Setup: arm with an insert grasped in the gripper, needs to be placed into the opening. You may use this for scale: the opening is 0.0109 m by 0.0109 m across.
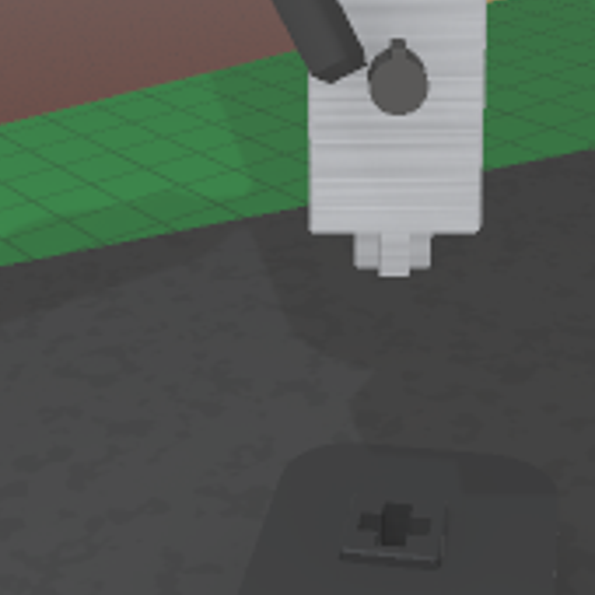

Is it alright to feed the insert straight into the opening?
Not yet. Twist the insert 10° clockwise, as seen from its top. Then guide it straight in.
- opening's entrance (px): (394, 524)
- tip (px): (392, 261)
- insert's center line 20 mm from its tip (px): (393, 126)
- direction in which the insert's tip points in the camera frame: [0.02, 0.94, 0.33]
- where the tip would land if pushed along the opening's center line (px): (393, 524)
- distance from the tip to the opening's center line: 0.2 mm
